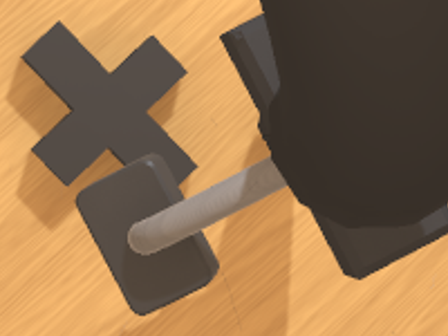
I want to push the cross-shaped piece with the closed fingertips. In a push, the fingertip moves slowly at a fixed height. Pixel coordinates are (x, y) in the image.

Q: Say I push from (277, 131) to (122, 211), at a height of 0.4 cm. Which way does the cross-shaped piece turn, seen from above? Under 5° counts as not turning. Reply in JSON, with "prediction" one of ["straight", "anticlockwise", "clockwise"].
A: {"prediction": "clockwise"}
